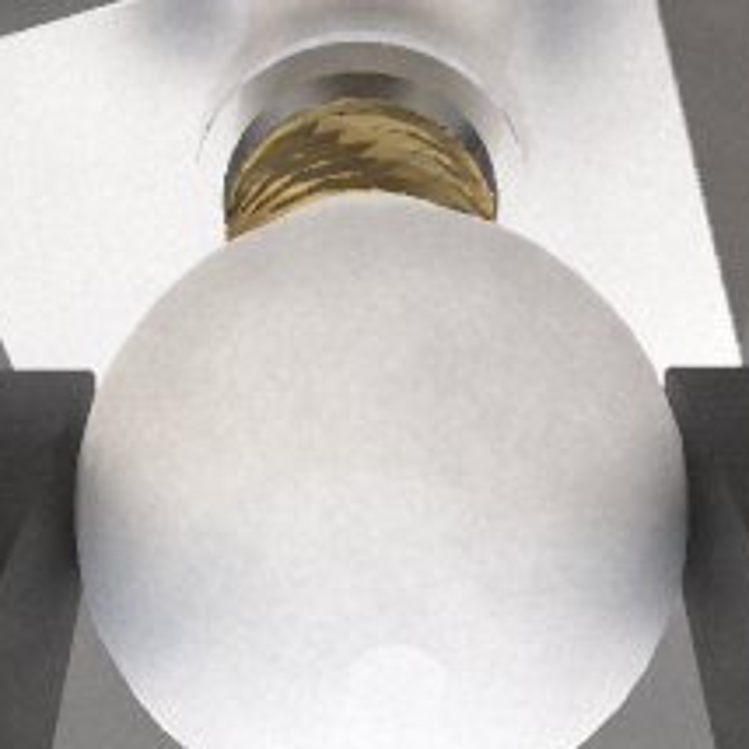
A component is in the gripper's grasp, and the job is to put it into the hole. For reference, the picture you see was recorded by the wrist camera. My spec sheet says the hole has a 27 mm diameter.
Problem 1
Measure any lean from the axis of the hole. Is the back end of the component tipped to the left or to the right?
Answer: right
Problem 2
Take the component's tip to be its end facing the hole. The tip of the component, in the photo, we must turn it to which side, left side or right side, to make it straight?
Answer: right
